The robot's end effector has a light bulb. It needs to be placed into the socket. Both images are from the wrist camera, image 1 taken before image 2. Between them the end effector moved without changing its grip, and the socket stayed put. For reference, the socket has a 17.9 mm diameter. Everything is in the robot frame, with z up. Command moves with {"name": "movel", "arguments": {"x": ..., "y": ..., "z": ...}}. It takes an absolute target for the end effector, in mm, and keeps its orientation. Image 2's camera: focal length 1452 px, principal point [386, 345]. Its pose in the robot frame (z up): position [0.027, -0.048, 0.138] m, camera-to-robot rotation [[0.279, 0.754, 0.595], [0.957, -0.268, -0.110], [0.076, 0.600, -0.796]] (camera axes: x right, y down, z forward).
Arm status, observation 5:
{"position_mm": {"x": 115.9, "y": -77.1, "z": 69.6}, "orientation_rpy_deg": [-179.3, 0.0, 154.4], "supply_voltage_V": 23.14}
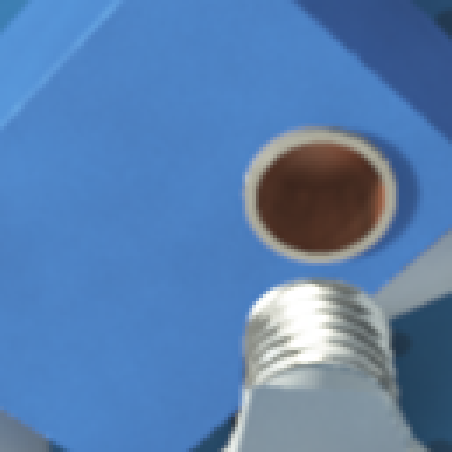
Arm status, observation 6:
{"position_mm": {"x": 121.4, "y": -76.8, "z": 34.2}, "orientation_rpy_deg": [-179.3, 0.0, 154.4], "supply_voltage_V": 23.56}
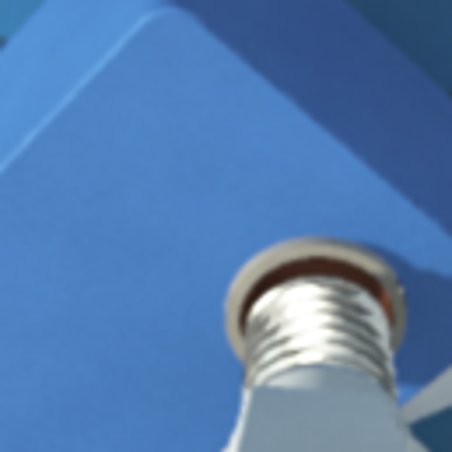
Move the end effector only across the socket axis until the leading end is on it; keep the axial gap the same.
{"name": "movel", "arguments": {"x": 121.1, "y": -76.7, "z": 34.2}}
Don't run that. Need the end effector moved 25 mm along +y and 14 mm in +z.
{"name": "movel", "arguments": {"x": 121.4, "y": -51.8, "z": 48.2}}
